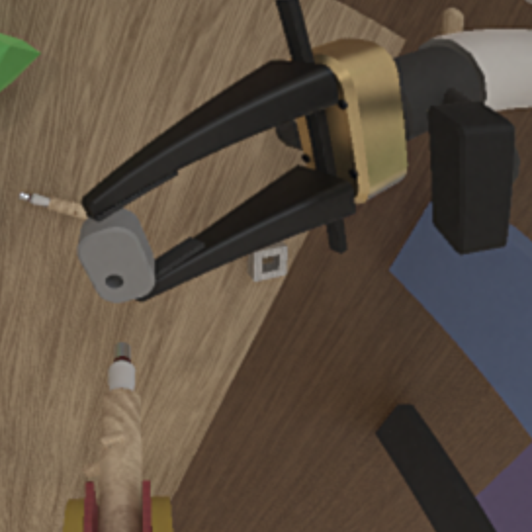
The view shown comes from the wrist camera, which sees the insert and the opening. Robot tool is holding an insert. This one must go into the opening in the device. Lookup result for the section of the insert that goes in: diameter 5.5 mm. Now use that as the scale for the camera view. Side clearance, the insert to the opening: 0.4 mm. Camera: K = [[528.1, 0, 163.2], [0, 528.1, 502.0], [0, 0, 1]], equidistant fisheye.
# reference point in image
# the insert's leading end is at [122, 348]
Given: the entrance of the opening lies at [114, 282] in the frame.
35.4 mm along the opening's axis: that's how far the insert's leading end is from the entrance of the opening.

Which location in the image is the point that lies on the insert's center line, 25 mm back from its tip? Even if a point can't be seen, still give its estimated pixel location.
[121, 405]
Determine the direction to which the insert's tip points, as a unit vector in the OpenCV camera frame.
[-0.04, -0.83, 0.55]
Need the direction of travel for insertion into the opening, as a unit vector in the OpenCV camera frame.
[-0.03, -0.85, 0.52]
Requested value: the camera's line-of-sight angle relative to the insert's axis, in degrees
40
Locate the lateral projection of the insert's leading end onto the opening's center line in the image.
[110, 346]
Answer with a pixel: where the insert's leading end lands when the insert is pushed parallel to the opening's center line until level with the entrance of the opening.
[124, 284]
